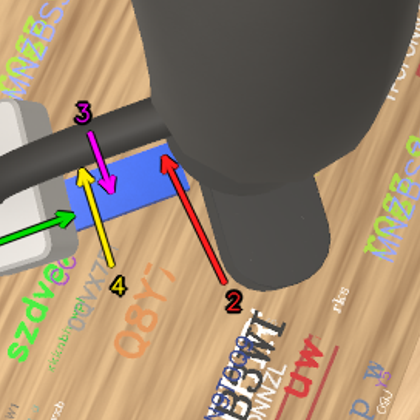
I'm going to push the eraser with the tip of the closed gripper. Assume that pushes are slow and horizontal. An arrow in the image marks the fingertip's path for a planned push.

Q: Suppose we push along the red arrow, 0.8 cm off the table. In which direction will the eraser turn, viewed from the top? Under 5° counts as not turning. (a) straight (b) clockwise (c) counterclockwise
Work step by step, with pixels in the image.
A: The push goes from (224, 282) to (164, 157).
In the image, it goes mostly up.
The center of mass is at (121, 187).
The push's line passes right of the center of mass.
Pushing up, right of the center of mass, turns it counterclockwise.
Answer: c
